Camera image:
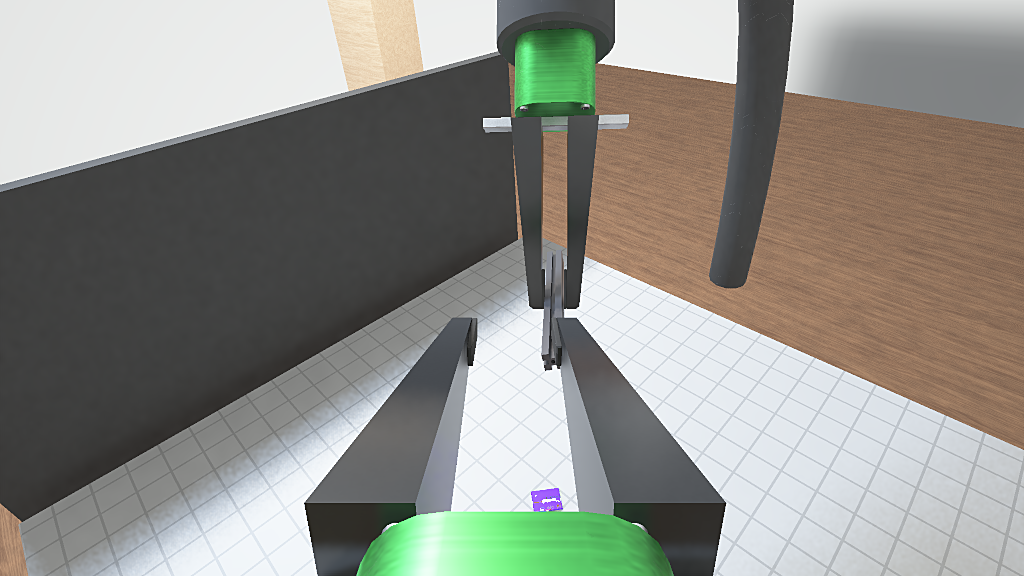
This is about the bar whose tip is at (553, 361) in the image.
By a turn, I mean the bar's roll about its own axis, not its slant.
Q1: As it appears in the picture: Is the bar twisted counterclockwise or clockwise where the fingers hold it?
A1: counterclockwise

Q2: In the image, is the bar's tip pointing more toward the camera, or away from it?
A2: toward

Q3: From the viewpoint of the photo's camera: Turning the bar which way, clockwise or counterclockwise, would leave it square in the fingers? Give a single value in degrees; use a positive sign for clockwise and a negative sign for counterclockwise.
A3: 10
